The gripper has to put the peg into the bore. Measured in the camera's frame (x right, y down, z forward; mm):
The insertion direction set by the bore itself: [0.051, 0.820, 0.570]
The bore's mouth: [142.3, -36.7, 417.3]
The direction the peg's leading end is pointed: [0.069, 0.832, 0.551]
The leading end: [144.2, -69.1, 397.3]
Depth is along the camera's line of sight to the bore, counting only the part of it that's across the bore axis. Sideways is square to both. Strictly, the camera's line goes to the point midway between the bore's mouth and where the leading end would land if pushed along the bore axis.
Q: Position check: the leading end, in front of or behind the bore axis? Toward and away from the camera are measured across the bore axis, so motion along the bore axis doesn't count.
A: Behind
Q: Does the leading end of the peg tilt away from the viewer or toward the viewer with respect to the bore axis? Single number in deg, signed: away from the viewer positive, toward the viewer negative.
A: -1
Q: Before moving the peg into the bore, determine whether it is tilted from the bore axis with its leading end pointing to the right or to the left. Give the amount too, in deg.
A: Right, 1°
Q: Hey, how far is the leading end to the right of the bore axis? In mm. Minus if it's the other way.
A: 2.9
